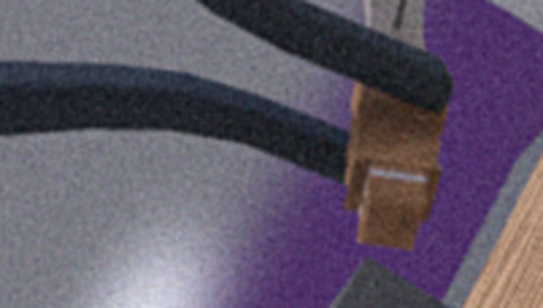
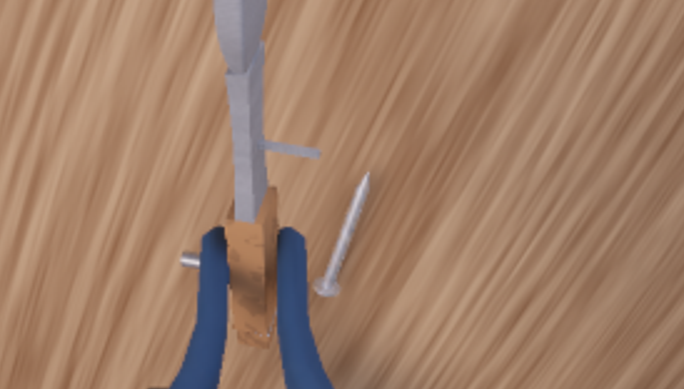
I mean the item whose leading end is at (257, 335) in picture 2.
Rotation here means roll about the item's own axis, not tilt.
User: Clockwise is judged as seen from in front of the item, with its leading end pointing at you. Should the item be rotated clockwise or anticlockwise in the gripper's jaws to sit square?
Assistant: Clockwise
